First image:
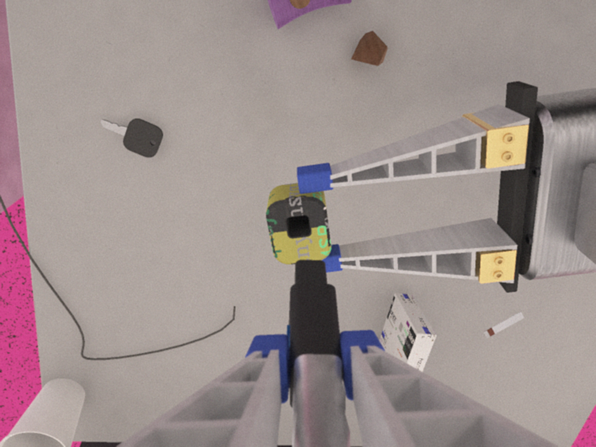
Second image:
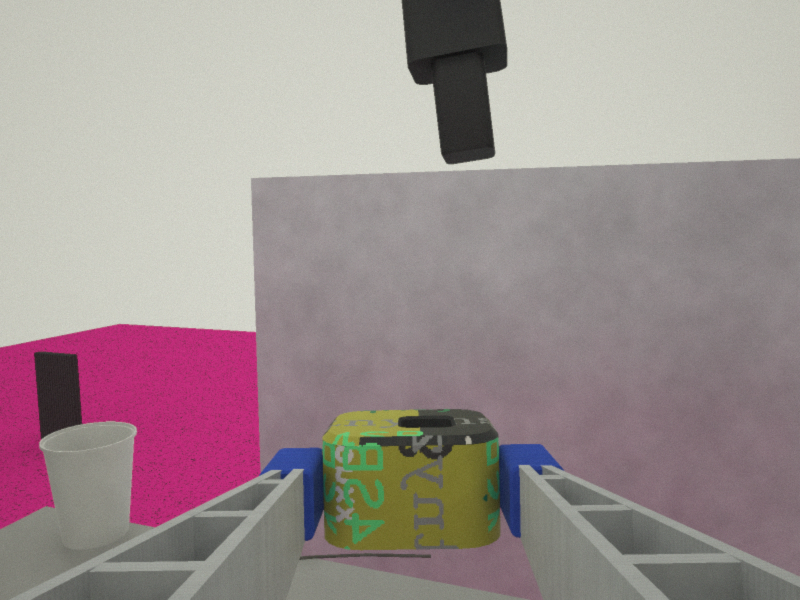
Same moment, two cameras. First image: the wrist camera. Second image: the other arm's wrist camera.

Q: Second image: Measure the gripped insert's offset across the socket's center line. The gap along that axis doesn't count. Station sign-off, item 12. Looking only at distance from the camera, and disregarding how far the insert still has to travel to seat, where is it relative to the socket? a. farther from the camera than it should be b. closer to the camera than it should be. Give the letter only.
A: b
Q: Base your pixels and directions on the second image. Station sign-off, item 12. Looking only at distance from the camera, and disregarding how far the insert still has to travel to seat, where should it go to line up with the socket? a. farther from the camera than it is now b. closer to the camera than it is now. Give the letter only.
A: a
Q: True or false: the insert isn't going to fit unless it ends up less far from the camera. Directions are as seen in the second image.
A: False
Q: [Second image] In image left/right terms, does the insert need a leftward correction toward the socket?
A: Yes
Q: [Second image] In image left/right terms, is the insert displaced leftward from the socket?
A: No
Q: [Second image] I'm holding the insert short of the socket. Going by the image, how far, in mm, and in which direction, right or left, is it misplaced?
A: 9.9 mm, right
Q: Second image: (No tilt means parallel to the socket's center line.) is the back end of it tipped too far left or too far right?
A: left
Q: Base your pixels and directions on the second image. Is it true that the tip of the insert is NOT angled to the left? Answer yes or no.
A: yes
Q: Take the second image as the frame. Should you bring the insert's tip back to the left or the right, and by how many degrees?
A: The left, 5°
